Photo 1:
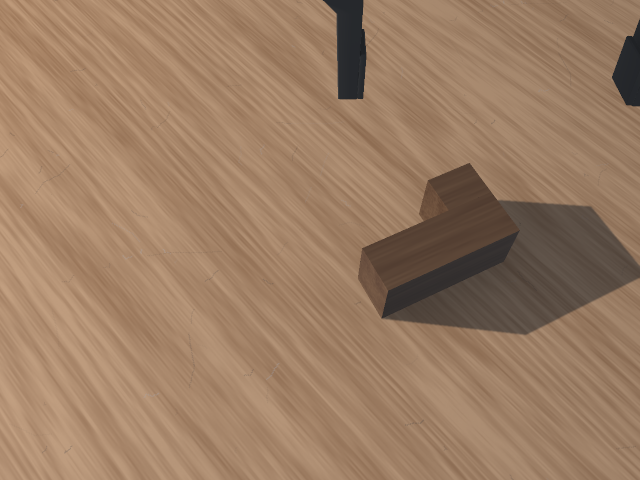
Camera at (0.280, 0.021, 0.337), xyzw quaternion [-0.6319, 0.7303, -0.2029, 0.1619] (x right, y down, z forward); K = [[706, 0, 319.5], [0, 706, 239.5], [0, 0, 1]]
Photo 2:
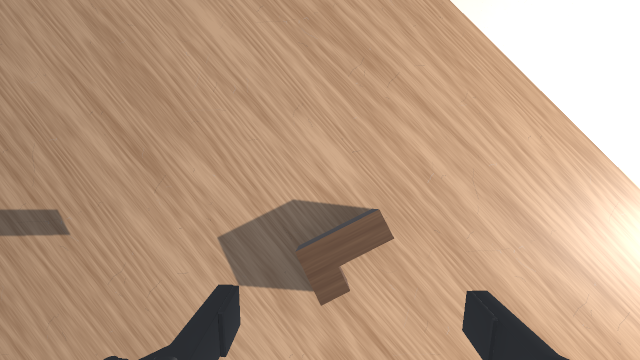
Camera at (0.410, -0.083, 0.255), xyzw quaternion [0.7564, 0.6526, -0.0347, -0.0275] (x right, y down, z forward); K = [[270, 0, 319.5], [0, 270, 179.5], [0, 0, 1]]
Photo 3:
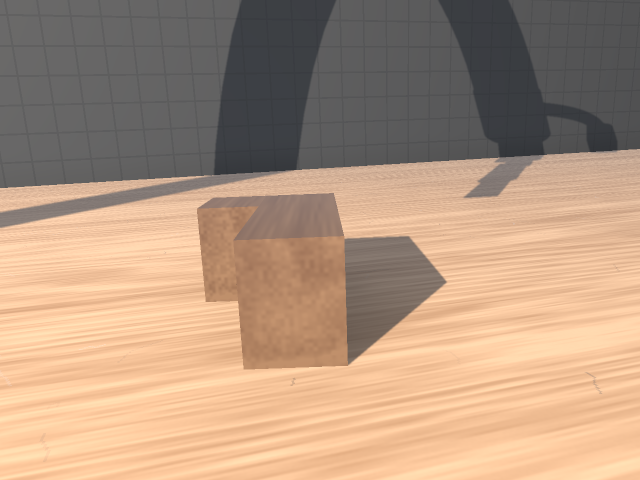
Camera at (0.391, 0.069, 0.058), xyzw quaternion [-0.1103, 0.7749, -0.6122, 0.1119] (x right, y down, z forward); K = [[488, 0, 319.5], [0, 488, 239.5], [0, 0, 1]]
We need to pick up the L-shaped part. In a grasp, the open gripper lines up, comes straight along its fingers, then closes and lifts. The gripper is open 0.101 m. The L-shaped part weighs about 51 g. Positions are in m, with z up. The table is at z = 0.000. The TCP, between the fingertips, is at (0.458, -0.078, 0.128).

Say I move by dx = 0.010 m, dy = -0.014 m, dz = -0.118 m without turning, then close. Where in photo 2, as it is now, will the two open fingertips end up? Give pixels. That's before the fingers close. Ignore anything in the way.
(266, 269) and (381, 271)

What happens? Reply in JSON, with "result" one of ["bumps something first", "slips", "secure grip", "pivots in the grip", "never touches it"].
{"result": "secure grip"}

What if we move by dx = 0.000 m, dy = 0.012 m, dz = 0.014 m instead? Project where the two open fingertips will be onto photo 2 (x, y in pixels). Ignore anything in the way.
(257, 313) and (510, 320)
